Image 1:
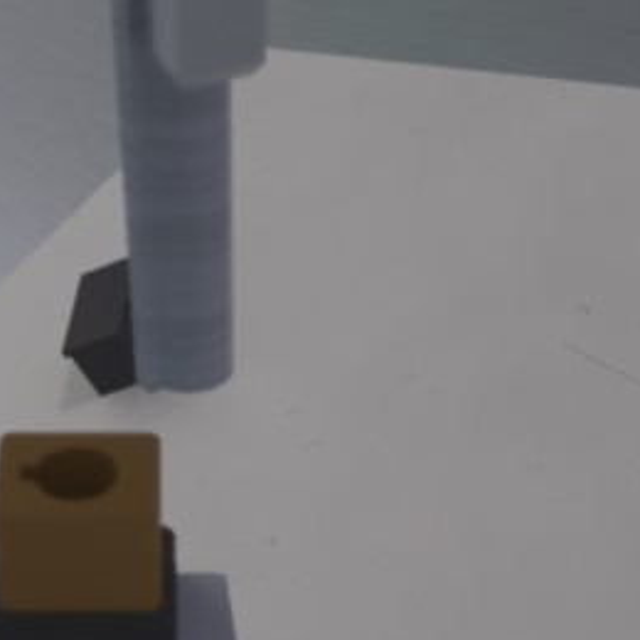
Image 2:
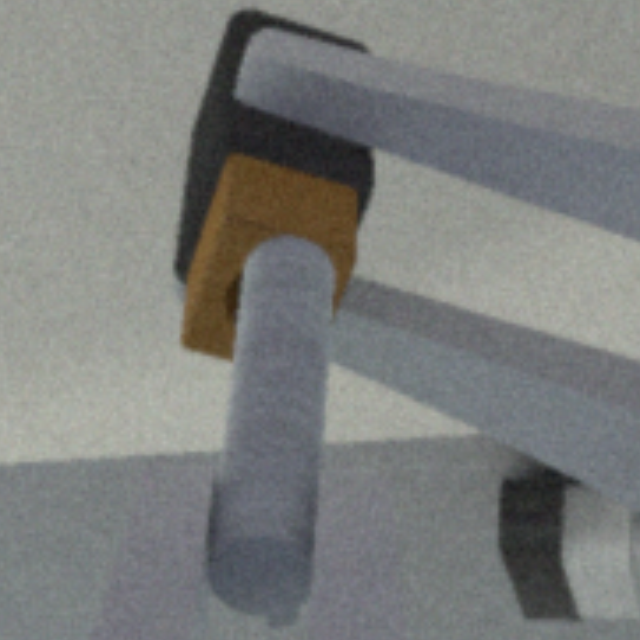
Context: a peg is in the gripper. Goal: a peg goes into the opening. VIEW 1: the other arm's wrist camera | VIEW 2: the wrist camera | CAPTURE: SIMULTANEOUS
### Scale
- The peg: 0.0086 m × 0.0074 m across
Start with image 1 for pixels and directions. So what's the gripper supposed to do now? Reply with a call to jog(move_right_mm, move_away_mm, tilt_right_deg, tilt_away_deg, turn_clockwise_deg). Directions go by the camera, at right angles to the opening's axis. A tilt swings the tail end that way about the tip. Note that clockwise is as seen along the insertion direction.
jog(-10.1, -0.5, 2, -1, 37)
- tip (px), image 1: (190, 368)
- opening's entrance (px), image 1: (76, 472)
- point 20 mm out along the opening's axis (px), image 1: (64, 276)
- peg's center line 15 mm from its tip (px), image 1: (184, 205)
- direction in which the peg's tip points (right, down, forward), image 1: [0.04, 0.73, 0.68]
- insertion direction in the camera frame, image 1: [0.00, 0.72, 0.69]
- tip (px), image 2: (289, 274)
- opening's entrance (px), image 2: (267, 303)
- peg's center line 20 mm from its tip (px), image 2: (275, 427)
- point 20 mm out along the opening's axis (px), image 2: (258, 439)
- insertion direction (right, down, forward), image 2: [0.00, -0.64, 0.77]
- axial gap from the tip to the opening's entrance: 11 mm
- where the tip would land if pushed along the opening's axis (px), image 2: (292, 207)
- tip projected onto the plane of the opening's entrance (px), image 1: (189, 466)
